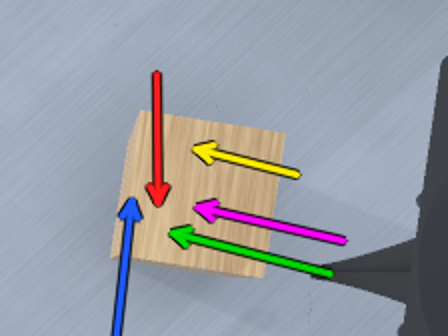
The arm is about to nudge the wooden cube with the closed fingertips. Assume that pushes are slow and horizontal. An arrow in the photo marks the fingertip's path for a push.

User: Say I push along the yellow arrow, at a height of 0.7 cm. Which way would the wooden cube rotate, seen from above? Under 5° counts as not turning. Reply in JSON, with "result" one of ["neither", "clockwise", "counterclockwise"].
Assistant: {"result": "counterclockwise"}
